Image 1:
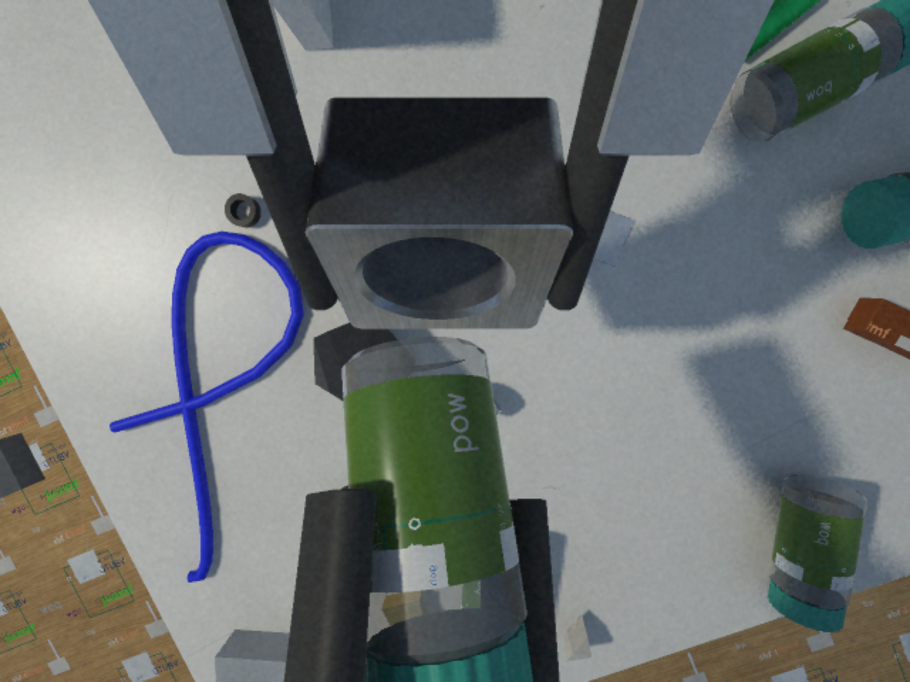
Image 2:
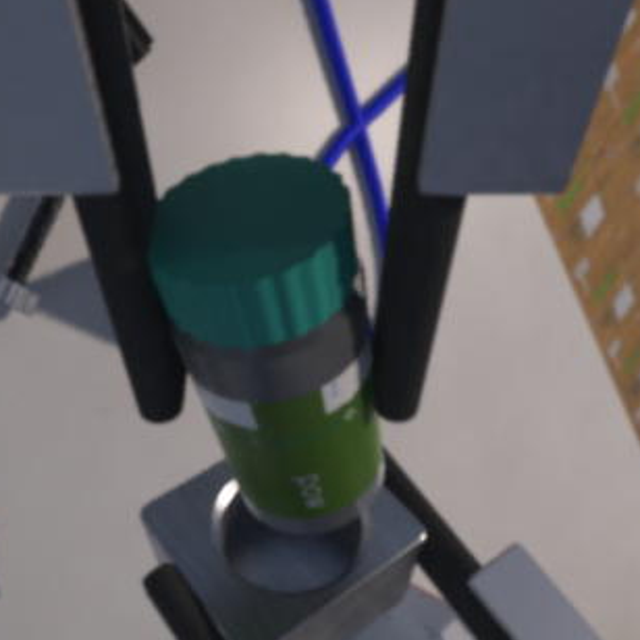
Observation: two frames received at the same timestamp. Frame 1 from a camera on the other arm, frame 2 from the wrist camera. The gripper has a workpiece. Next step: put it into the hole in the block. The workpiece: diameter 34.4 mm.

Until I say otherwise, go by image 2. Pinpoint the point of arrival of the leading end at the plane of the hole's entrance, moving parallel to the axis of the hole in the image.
(311, 521)
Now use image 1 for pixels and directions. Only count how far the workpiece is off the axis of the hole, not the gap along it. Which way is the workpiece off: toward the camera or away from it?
Toward the camera, 2.5 mm.
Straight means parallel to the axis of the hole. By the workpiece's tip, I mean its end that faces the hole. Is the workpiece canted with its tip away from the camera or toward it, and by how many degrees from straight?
Tip toward the camera, 5°
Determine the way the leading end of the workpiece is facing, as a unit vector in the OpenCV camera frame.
[-0.13, -0.95, 0.28]
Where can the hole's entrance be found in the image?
(435, 285)
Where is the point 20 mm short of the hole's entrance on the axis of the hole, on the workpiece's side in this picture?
(434, 355)
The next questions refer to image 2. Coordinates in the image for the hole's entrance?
(291, 522)
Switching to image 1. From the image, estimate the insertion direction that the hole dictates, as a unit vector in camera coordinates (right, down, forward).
[0.00, -0.92, 0.38]
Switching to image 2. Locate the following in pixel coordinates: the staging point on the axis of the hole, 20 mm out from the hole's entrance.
(290, 480)
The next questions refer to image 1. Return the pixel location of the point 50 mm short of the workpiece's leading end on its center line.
(439, 586)
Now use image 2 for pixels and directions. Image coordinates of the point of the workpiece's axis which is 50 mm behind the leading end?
(270, 316)
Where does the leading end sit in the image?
(312, 475)
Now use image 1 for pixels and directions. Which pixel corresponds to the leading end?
(414, 357)
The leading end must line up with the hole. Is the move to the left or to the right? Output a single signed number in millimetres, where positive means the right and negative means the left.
+4.7
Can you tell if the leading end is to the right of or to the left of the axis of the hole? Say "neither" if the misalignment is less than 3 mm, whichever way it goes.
left
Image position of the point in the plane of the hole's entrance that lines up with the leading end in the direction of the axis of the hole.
(417, 279)
